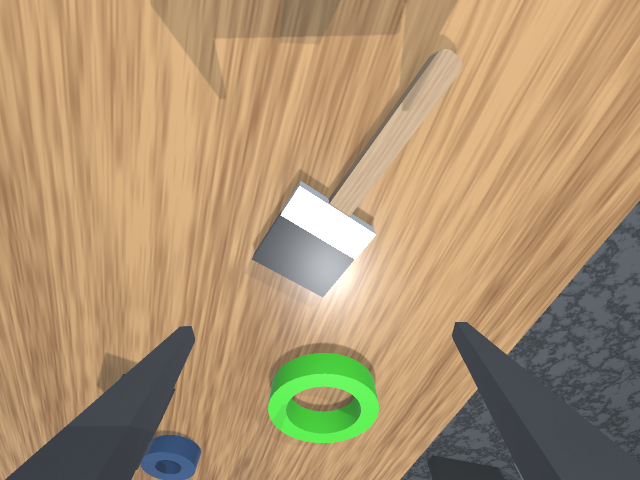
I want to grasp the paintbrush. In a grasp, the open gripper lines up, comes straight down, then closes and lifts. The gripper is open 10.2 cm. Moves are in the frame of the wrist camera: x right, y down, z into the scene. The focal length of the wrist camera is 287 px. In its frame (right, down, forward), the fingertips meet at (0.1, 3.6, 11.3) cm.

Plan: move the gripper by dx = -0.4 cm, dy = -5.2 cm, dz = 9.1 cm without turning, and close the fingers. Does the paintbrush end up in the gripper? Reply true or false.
false
